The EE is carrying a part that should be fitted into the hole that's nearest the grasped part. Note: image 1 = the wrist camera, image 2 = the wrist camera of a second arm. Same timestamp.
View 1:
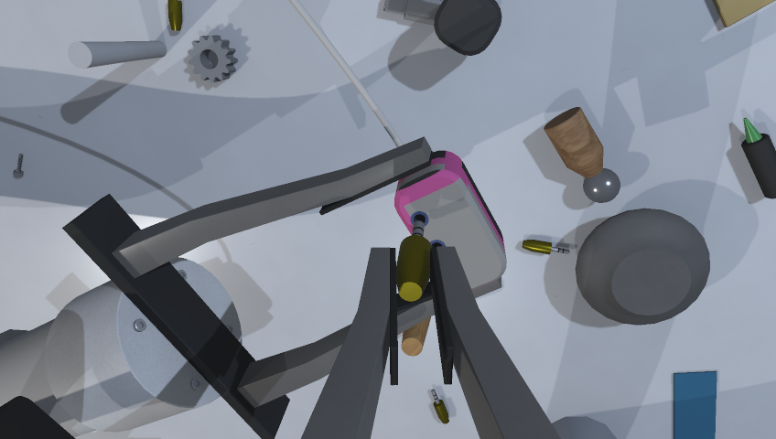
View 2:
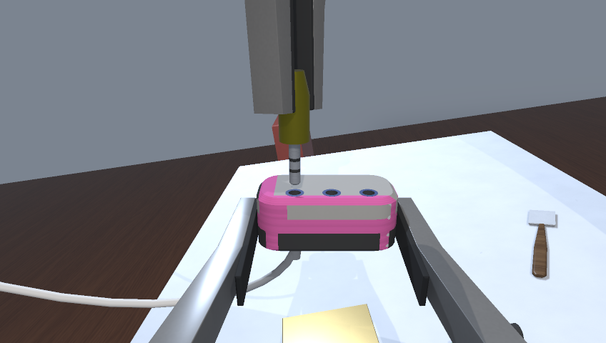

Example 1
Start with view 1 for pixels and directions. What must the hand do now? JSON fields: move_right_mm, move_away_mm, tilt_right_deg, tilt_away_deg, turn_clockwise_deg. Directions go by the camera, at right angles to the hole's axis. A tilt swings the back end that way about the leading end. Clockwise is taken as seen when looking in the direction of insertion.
{"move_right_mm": 0.0, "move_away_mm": -0.2, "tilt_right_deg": 0, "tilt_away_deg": 0, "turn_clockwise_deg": 0}
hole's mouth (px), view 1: (419, 219)
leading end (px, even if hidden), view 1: (418, 224)
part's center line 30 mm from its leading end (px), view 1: (411, 281)
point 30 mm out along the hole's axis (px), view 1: (412, 273)
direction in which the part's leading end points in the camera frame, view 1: [0.10, -0.48, 0.87]
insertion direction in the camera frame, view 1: [0.10, -0.48, 0.87]
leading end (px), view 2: (295, 183)
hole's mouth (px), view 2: (294, 192)
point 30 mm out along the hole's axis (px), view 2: (293, 97)
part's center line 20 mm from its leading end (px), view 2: (294, 120)
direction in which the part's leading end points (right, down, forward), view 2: [0.00, 0.94, 0.34]
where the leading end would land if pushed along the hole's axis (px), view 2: (295, 192)
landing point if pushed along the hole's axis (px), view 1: (419, 220)
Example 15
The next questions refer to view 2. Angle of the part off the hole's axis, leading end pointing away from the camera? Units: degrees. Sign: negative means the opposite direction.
0
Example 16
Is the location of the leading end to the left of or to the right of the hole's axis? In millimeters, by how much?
right, 0.1 mm
